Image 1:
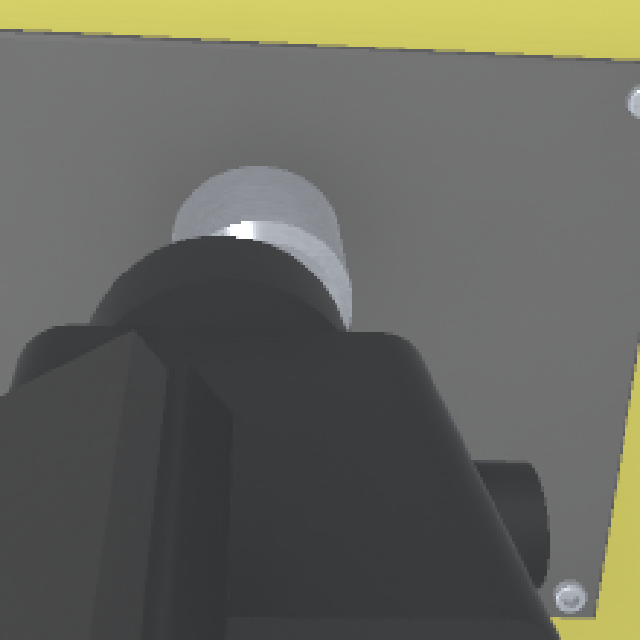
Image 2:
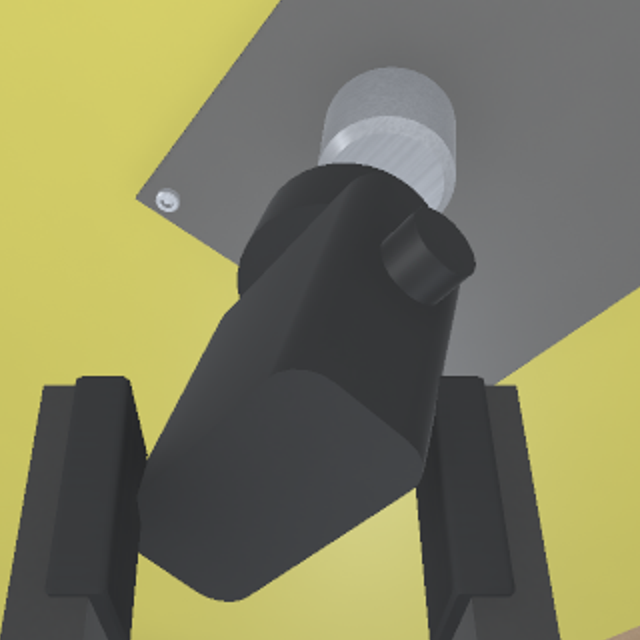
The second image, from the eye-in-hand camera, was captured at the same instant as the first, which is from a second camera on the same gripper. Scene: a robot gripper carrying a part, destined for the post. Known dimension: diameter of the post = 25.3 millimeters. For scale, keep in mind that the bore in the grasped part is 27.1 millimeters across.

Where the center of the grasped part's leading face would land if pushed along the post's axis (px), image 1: [216, 300]
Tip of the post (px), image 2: [384, 186]

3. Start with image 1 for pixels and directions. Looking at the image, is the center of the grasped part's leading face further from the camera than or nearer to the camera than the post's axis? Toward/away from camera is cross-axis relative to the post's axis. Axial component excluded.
Nearer
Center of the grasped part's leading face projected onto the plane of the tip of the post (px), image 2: [355, 201]
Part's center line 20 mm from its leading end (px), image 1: [223, 451]
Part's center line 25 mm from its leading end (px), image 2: [319, 332]

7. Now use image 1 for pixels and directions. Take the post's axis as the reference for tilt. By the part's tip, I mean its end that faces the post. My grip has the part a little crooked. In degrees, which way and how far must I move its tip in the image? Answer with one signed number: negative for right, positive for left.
-2.5°

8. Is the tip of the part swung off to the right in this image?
No.
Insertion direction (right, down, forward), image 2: [0.12, -0.77, 0.62]
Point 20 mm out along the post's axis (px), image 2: [379, 256]
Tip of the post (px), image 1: [260, 314]
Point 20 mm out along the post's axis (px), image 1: [266, 410]
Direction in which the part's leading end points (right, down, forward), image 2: [0.25, -0.67, 0.70]
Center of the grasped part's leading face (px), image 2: [350, 251]

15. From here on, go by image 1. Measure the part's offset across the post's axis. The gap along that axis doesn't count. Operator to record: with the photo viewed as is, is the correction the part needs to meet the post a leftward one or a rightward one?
Rightward

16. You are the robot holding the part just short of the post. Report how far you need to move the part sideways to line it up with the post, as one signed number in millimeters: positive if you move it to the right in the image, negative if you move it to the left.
+6 mm
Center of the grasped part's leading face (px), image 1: [216, 366]

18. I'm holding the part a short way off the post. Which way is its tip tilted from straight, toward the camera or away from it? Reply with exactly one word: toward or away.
away
